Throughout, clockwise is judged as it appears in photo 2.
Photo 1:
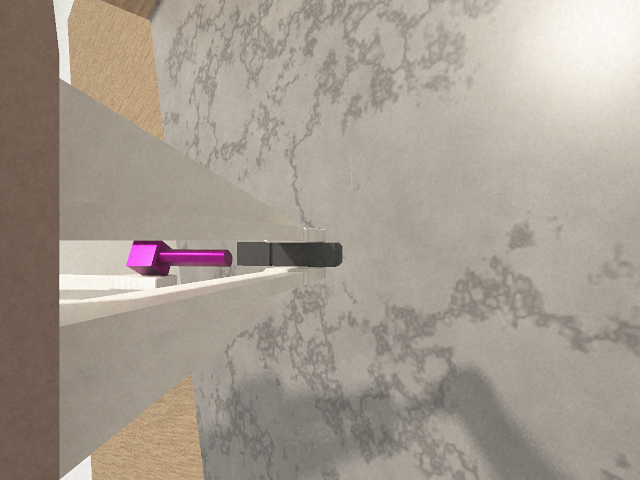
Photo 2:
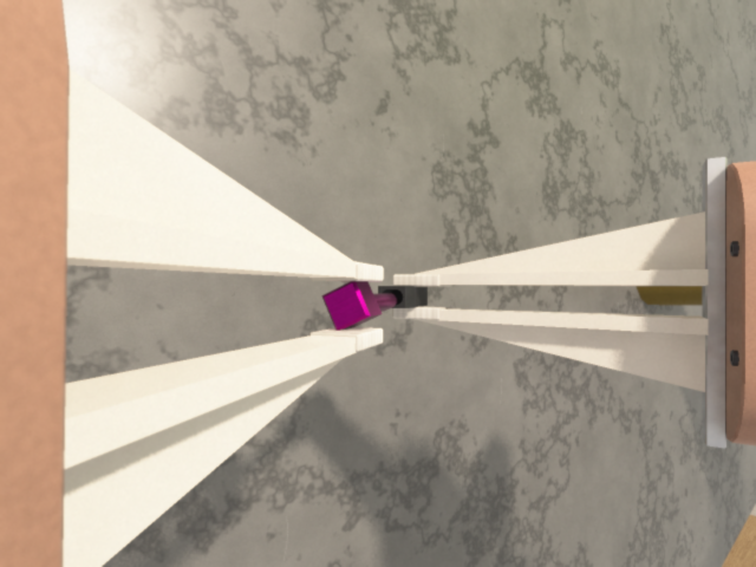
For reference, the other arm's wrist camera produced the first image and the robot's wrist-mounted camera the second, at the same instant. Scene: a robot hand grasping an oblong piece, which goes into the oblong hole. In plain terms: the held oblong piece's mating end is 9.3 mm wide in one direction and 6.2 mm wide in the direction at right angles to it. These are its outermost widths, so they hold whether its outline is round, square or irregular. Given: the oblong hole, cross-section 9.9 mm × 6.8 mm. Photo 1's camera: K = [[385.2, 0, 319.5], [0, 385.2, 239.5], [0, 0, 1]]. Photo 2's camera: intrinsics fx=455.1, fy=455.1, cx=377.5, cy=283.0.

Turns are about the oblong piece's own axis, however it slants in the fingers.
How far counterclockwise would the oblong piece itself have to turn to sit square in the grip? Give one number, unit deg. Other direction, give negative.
-25
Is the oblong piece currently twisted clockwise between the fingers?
No
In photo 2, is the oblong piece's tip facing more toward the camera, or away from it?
Away
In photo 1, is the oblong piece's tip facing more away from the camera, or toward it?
Toward
